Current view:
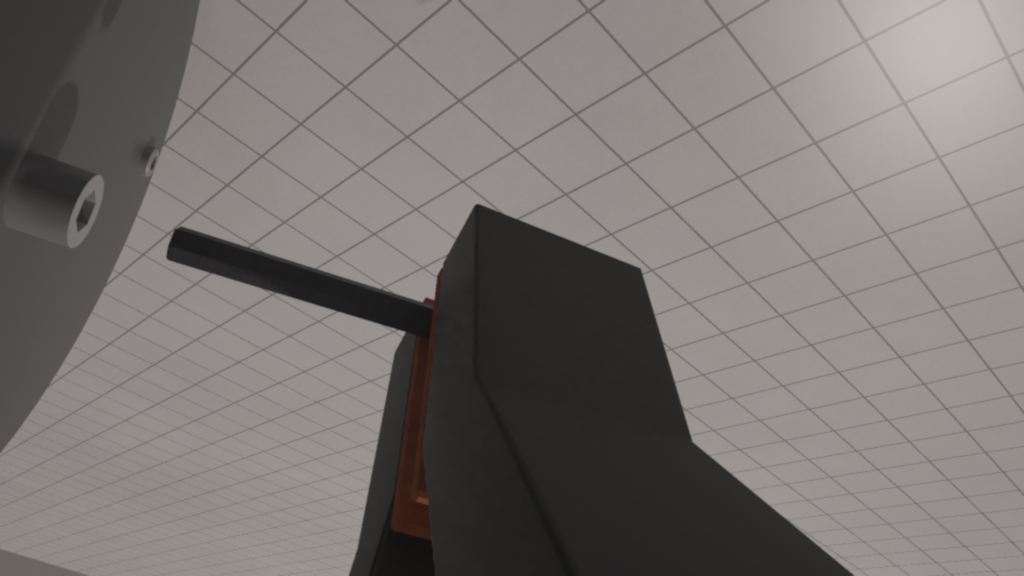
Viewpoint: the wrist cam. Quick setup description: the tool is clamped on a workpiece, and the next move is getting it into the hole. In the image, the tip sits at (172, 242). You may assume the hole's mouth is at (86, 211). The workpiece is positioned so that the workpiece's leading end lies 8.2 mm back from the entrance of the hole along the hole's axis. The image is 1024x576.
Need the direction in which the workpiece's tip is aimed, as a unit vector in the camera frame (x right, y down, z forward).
[-0.92, -0.30, -0.26]
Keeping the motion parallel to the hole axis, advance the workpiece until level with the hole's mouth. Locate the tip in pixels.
(84, 212)
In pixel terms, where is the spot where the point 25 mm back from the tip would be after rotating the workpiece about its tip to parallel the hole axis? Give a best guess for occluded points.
(413, 324)
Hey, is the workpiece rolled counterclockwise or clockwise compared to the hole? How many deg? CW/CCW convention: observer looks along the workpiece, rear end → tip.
Clockwise, 16.2°
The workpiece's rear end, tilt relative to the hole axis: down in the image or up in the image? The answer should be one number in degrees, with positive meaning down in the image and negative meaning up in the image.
-1.9
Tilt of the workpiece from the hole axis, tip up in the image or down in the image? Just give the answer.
Down
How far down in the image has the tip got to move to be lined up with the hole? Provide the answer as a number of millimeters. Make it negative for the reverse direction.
0
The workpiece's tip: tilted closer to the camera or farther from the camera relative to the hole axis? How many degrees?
Closer, 1.1°
